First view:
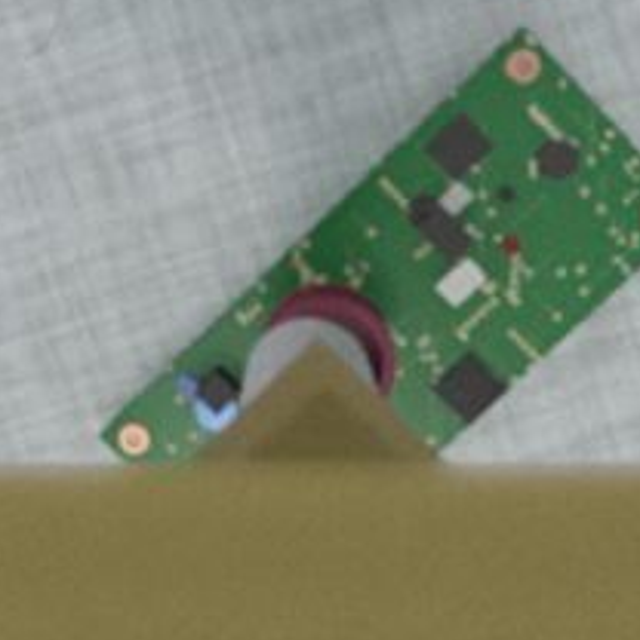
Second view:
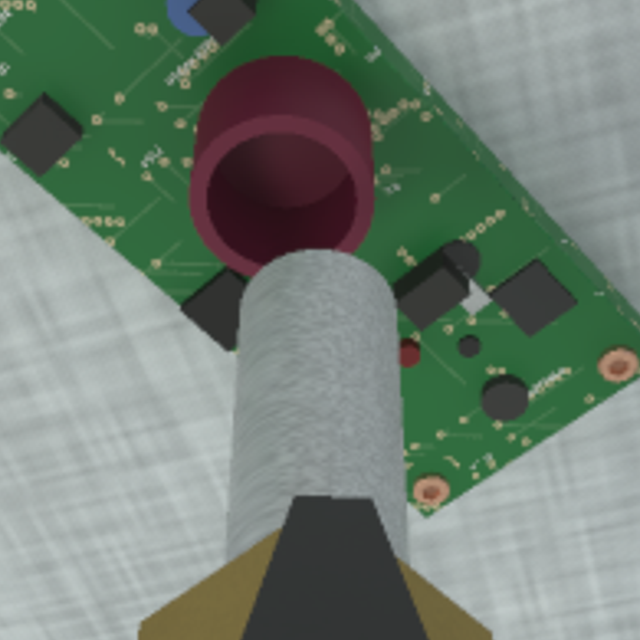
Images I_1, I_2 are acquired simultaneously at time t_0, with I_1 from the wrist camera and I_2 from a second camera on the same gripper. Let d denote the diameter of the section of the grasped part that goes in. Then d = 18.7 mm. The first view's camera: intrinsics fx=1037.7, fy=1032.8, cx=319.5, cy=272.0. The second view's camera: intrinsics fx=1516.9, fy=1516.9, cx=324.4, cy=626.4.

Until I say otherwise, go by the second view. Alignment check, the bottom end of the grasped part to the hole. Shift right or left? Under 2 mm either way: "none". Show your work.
Tip at x=318, y=310, hole at x=281, y=202
Gap along the axis ≈ 29.4 mm
Pushed straight in, it lands at x=319, y=184
Its miss has a component of 36.8 px right
Scale that way ≈ 7.46 px/mm
Offset = 36.8 / 7.46 = 4.9 mm
=> left

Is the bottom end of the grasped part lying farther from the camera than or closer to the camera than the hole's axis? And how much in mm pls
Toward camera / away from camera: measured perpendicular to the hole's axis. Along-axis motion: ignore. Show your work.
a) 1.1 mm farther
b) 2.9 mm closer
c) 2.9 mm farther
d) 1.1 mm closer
The second view: tip at x=318, y=310, hole at x=281, y=202
The first view: tip at x=307, y=378, hole at x=326, y=365
Let g be the gap along the axis, d the offset away from the second view's camera, and s the offset to the right in the second view
s ≈ 4.9 mm
In the second view it looks 12.2 mm out along the axis: 0.5 g + 0.86 d - 0.02 s = 12.2
In the first view it looks -2.9 mm across the axis (right is positive): 1.0 d - 0.01 s = -2.9
Solving: g = 29.5 mm, d = -2.9 mm
=> b

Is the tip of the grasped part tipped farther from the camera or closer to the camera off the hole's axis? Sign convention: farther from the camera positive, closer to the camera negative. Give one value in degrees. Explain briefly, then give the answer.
Tip at x=318, y=310
30 mm back along its center line: x=317, y=480
If it were straight, that would be at x=317, y=471
The difference has a component of 8.5 px farther from the camera
At about 7.24 px/mm, that's 8.5 / 7.24 = 1.2 mm
Its back end leans asin(1.2 / 30) = 2° that way, so its tip points closer to the camera
=> -2
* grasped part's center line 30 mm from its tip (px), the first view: x=312, y=437
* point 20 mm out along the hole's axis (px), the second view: x=278, y=285
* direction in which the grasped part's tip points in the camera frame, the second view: [0.00, -0.74, 0.67]
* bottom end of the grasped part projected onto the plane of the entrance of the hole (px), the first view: x=311, y=338

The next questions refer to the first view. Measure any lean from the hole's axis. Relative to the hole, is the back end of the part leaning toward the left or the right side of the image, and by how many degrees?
Toward the right side, 2 degrees

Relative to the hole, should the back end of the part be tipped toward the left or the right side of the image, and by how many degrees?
Toward the left side, 2 degrees

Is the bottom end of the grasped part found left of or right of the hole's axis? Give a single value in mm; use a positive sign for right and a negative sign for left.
-2.8
